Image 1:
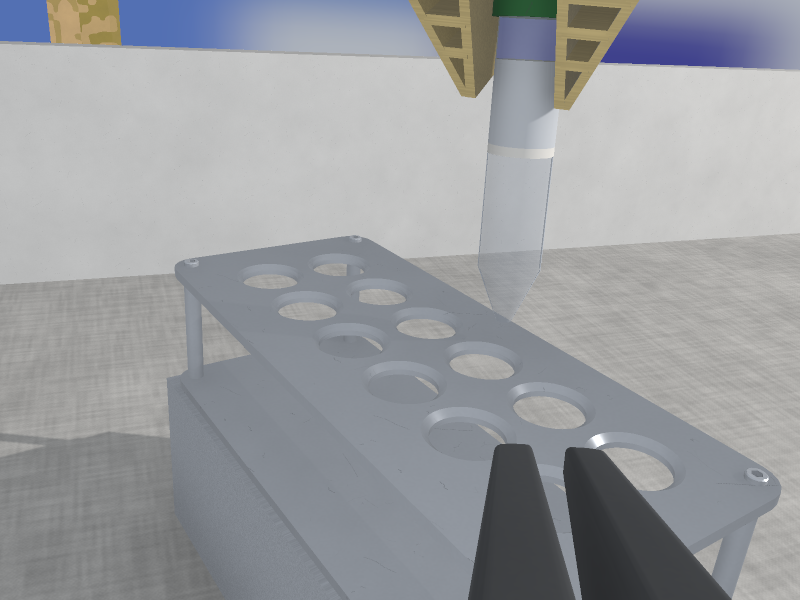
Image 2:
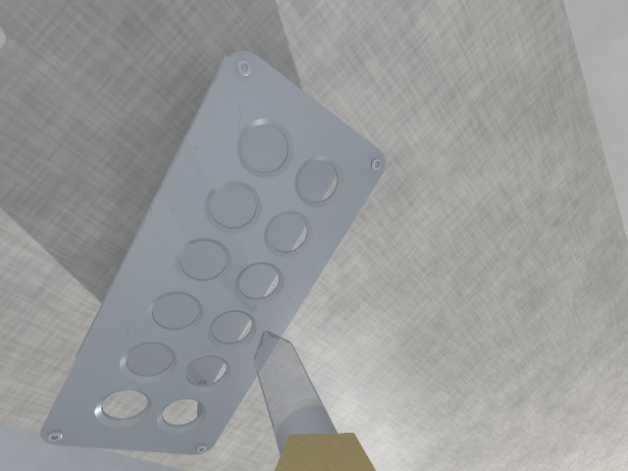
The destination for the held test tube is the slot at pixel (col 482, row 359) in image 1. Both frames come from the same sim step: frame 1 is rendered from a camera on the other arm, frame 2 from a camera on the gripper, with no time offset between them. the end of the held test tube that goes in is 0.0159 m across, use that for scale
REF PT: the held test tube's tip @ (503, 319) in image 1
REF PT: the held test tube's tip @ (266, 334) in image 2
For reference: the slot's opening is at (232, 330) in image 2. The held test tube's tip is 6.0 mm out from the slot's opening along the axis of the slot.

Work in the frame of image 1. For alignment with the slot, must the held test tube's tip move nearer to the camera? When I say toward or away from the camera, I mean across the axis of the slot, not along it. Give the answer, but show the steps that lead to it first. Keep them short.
Image 1: leading end at (503, 319), slot at (482, 359)
Image 2: leading end at (266, 334), slot at (232, 330)
Let g be the gap along the axis, d the offset away from image 1's camera, and s the offset to the right in image 1
s ≈ 3.9 mm
In image 1 it looks 11.0 mm out along the axis: 0.89 g + 0.46 d - 0.01 s = 11.0
In image 2 it looks 13.1 mm across the axis (right is positive): 0.97 d + 0.23 s = 13.1
Solving: g = 5.9 mm, d = 12.6 mm
=> yes

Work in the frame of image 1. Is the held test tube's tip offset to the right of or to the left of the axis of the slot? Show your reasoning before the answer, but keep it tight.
Leading end at (503, 319), slot at (482, 359)
Gap along the axis ≈ 6.0 mm
Pushed straight in, it lands at (500, 340)
Its miss has a component of 15.2 px to the right
Scale that way ≈ 3.93 px/mm
Offset = 15.2 / 3.93 = 3.9 mm
=> right

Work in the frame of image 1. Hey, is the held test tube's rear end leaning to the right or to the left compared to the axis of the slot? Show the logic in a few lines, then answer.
Leading end at (503, 319)
50 mm back along its center line: (523, 124)
If it were straight, that would be at (530, 126)
The difference has a component of 7.2 px to the left
At about 4.26 px/mm, that's 7.2 / 4.26 = 1.7 mm
Its rear end leans asin(1.7 / 50) = 2° that way, so its leading end points to the right
=> left

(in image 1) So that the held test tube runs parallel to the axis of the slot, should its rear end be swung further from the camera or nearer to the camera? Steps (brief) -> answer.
If it were straight, the held test tube would be seen about 66° from end-on
It's seen about 70° from end-on
Its rear end leans 70 - 66 = 4° further from the camera, so its leading end points nearer to the camera
=> nearer
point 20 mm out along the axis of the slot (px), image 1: (492, 285)
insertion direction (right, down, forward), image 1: [-0.07, 0.91, 0.40]
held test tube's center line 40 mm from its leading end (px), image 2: (297, 413)
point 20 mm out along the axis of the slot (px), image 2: (237, 365)
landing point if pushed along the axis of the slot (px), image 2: (263, 325)

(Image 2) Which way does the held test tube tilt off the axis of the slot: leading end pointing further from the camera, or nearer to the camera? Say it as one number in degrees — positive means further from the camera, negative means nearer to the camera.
+3

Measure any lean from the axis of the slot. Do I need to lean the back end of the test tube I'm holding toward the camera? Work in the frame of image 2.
No.
